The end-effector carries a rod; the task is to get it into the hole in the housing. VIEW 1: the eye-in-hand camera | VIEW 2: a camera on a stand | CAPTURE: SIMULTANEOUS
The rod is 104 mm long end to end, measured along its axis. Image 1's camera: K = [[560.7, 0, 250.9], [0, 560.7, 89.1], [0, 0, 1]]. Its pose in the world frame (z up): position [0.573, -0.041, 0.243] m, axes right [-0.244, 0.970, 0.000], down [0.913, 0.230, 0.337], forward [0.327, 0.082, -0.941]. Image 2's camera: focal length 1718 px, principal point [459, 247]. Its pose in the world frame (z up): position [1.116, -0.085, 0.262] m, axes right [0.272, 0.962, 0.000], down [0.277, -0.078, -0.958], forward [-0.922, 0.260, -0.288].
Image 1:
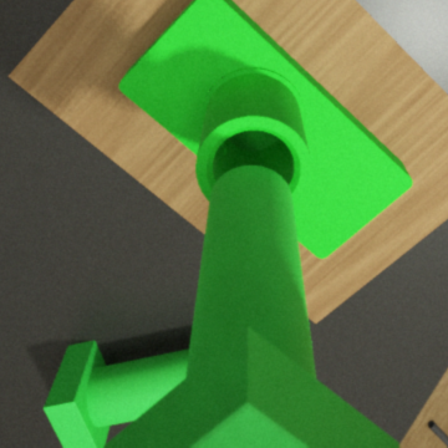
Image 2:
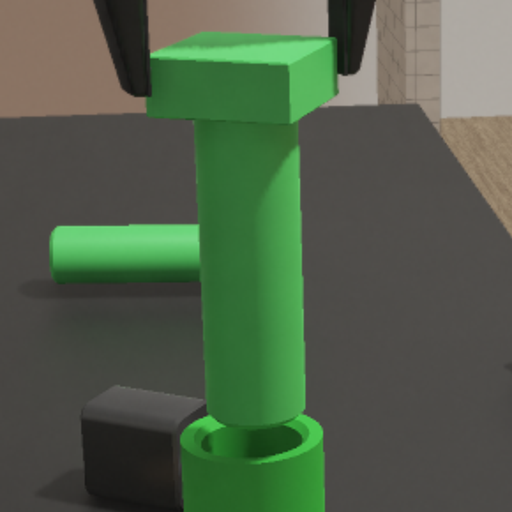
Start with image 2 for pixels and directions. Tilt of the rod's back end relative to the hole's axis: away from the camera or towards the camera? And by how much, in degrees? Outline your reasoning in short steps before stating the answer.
If it were straight, the rod would be seen about 68° from end-on
It's seen about 68° from end-on
Its back end leans 68 - 68 = 0°
Final answer: 0°
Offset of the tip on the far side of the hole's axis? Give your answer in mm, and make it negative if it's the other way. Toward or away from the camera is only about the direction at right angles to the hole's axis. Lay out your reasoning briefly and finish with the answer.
Image 2: tip at [256, 413], hole at [251, 434]
Image 1: tip at [251, 199], hole at [253, 170]
Let g be the gap along the axis, d the offset away from image 2's camera, and s the offset to the right in image 2
s ≈ 1.5 mm
In image 2 it looks 6.0 mm out along the axis: 0.92 g + 0.39 d = 6.0
In image 1 it looks 9.7 mm out along the axis: 0.47 g - 0.81 d + 0.35 s = 9.7
Solving: g = 9.1 mm, d = -6.1 mm
Final answer: -6.1
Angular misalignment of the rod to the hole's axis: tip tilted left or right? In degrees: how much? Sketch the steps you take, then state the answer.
Tip at [256, 413]
50 mm back along its center line: [250, 242]
If it were straight, that would be at [250, 242]
The difference has a component of 0.0 px left
At about 3.69 px/mm, that's 0.0 / 3.69 = 0.0 mm
Its back end leans asin(0.0 / 50) = 0° that way
Final answer: 0°
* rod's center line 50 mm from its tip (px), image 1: [250, 302]
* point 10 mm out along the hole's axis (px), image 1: [253, 184]
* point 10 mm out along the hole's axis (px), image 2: [250, 402]
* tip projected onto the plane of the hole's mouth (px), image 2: [257, 442]
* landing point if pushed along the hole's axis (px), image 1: [251, 185]
